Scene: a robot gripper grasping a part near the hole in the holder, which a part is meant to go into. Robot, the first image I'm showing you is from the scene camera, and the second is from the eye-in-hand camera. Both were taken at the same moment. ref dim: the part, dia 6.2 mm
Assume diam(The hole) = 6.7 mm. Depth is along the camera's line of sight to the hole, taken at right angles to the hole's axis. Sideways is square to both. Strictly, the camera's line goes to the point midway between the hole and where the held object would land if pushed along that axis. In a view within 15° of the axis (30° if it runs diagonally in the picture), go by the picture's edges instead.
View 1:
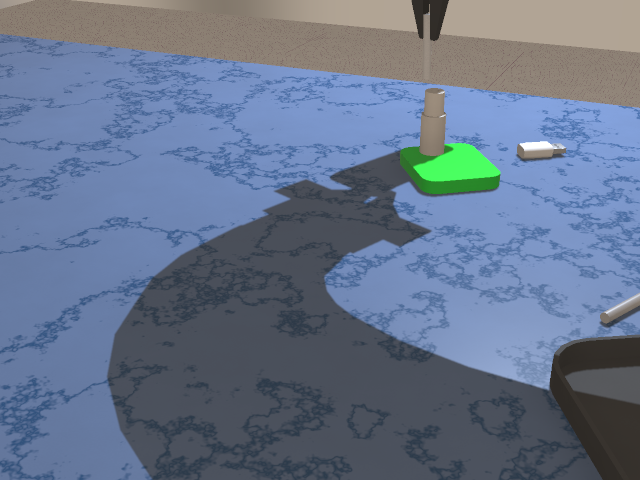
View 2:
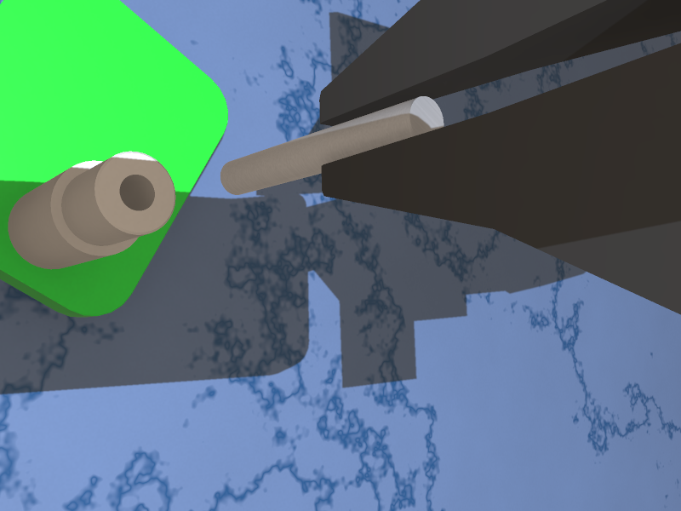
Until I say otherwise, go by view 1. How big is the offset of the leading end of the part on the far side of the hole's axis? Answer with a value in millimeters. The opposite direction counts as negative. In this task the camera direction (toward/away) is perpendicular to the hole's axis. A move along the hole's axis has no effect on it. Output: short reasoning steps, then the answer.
View 1: tip at (426, 78), hole at (435, 90)
View 2: tip at (235, 177), hole at (137, 192)
Let g be the gap along the axis, d the offset away from view 1's camera, and s the offset to the right in view 1
s ≈ -7.0 mm
In view 1 it looks 8.9 mm out along the axis: 0.96 g + 0.28 d = 8.9
In view 2 it looks 16.5 mm out along the axis: 0.43 g - 0.88 d - 0.21 s = 16.5
Solving: g = 12.5 mm, d = -11.0 mm
So: -11.0
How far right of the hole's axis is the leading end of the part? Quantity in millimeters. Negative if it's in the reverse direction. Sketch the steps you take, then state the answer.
Tip at (426, 78), hole at (435, 90)
Gap along the axis ≈ 12.5 mm
Pushed straight in, it lands at (425, 94)
Its miss has a component of 9.2 px left
Scale that way ≈ 1.32 px/mm
Offset = 9.2 / 1.32 = 7.0 mm
So: -7.0
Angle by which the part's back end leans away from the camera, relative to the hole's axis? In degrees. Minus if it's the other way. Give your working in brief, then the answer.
If it were straight, the part would be seen about 75° from end-on
It's seen about 75° from end-on
Its back end leans 75 - 75 = 0°
So: 0
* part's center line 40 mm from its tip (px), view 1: (427, 24)
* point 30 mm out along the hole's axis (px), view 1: (437, 51)
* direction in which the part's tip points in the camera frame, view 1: [0.03, 0.90, 0.43]
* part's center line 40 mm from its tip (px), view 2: (388, 131)
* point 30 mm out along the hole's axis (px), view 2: (219, 158)
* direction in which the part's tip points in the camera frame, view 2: [-0.63, 0.07, 0.77]
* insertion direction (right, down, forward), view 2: [-0.63, 0.10, 0.77]
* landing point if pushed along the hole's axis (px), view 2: (202, 190)
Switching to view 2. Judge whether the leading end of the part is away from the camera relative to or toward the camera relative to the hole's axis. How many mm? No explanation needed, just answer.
away, 12.5 mm
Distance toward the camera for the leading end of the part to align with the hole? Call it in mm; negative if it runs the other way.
12.5
